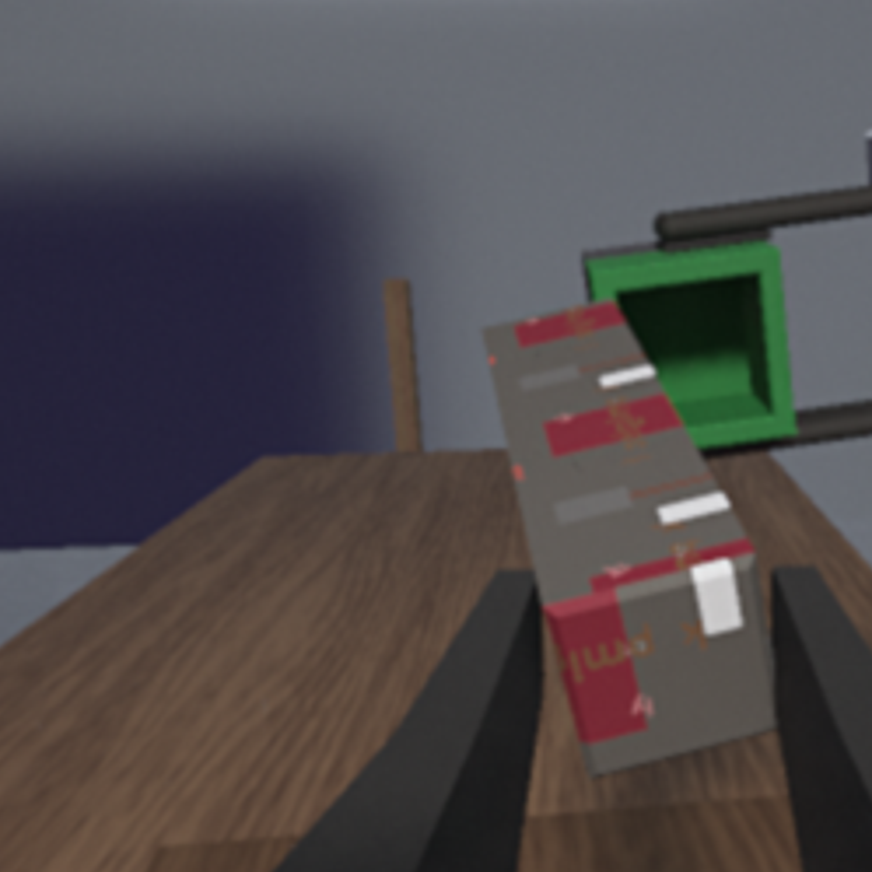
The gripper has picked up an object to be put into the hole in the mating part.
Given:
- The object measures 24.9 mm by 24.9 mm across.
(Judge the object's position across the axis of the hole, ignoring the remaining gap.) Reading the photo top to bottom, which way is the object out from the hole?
Toward the bottom
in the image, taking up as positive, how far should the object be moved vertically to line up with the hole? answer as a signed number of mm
+2.0 mm
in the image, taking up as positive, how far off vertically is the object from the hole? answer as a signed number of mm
-2.0 mm
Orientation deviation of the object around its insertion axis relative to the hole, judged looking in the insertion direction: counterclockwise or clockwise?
counterclockwise
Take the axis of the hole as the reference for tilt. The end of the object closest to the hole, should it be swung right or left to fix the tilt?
It should be swung right.
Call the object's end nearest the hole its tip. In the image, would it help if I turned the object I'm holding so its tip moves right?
Yes
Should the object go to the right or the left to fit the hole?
It should go to the right.
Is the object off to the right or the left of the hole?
It's off to the left.
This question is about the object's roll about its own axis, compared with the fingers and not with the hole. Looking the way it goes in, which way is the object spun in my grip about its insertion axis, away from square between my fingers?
Counterclockwise
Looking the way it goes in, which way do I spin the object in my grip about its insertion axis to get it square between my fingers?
Clockwise
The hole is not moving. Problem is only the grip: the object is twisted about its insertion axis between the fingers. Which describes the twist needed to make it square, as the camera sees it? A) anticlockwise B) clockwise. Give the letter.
B
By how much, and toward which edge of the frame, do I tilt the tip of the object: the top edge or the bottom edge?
9° toward the bottom edge
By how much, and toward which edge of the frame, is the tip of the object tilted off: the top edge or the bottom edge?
9° toward the top edge
